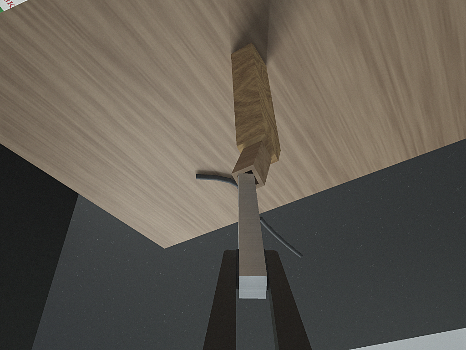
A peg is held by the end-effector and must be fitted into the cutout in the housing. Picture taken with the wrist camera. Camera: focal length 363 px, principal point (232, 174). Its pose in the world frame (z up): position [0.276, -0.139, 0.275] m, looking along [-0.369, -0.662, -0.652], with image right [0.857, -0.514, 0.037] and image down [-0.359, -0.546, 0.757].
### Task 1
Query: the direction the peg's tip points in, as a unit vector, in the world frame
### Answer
[-0.21, -0.42, -0.88]

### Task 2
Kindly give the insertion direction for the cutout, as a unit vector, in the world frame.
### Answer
[0.00, -0.45, -0.89]

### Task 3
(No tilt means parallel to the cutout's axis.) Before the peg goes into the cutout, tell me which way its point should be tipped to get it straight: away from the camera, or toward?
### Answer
Toward

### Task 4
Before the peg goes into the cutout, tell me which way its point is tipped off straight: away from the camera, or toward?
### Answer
Away

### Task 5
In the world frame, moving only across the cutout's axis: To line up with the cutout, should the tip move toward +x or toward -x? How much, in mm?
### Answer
0.1 mm +x

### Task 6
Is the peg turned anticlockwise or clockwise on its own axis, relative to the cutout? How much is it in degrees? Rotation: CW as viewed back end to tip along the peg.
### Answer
29° clockwise

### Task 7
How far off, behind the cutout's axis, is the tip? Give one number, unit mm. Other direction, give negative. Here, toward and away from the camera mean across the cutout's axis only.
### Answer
-0.6

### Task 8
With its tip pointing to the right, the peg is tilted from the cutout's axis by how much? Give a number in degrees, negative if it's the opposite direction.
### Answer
-9

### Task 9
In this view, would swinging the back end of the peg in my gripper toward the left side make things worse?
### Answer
No
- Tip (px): (245, 180)
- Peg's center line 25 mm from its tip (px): (247, 202)
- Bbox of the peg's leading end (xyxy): [237, 173, 254, 188]
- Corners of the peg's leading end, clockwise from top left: (238, 173), (254, 173), (253, 188), (237, 188)
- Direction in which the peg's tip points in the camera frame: [0.01, -0.36, 0.93]
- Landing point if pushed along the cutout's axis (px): (246, 178)
